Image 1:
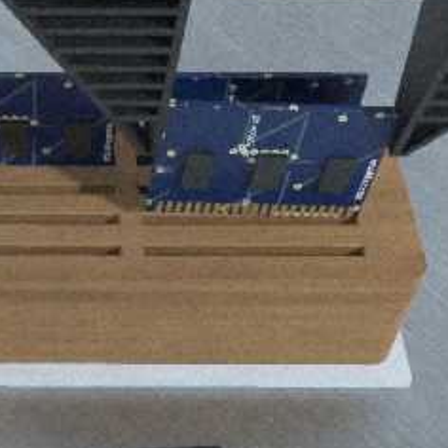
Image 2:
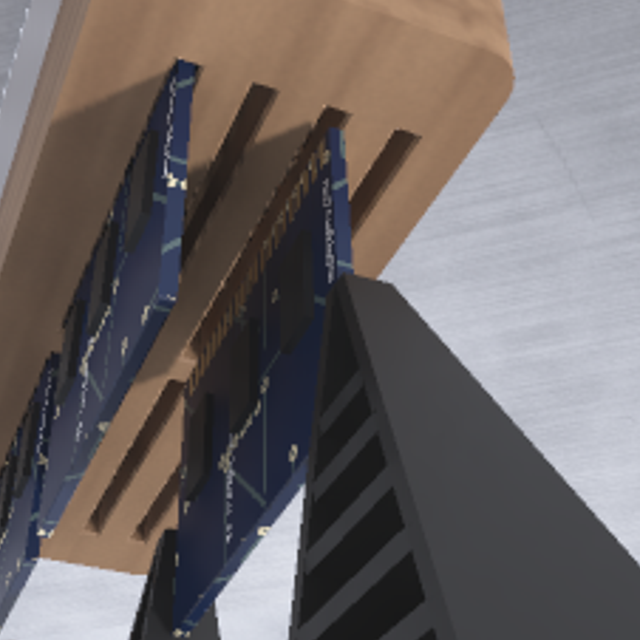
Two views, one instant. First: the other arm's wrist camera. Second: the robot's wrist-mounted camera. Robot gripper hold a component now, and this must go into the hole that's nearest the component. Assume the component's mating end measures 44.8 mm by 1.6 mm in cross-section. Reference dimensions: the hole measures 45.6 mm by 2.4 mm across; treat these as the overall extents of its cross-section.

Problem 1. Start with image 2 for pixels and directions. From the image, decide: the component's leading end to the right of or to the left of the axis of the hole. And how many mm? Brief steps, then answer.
Leading end at [255, 270], hole at [254, 252]
Gap along the axis ≈ 2.7 mm
Pushed straight in, it lands at [255, 253]
Its miss has a component of 1.3 px to the right
Scale that way ≈ 8.8 px/mm
Offset = 1.3 / 8.8 = 0.1 mm
=> right, 0.1 mm

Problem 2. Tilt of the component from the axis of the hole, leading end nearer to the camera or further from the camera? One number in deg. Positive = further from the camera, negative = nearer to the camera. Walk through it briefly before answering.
If it were straight, the component would be seen about 50° from end-on
It's seen about 47° from end-on
Its tail end leans 50 - 47 = 3° nearer to the camera, so its leading end points further from the camera
=> 3

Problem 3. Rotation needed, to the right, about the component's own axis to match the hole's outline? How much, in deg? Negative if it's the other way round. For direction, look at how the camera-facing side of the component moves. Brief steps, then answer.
Across its leading end, its midline runs from [248, 269] to [261, 272]
Matched to the hole, that would run from [248, 269] to [261, 272]
So it's rolled about 0°
=> 0

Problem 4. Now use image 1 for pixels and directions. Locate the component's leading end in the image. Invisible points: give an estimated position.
[250, 212]

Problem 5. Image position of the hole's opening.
[248, 218]

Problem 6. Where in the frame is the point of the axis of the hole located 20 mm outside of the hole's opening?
[262, 160]

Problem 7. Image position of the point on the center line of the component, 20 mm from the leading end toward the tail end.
[268, 153]

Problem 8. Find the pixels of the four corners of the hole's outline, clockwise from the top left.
[141, 213], [355, 214], [357, 223], [141, 223]

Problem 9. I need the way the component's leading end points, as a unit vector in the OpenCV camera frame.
[-0.04, 0.69, 0.72]

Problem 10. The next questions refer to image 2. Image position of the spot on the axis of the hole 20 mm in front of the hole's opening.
[250, 398]

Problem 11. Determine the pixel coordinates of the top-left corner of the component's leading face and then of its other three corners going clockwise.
[327, 127], [342, 132], [198, 383], [185, 380]

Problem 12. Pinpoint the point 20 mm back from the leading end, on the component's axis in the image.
[254, 415]

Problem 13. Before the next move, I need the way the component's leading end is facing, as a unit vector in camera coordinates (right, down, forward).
[-0.01, -0.78, 0.63]

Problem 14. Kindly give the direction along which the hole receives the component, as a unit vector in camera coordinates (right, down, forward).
[0.00, -0.80, 0.60]

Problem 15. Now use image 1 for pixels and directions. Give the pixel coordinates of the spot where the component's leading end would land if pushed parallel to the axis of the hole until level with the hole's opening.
[248, 219]
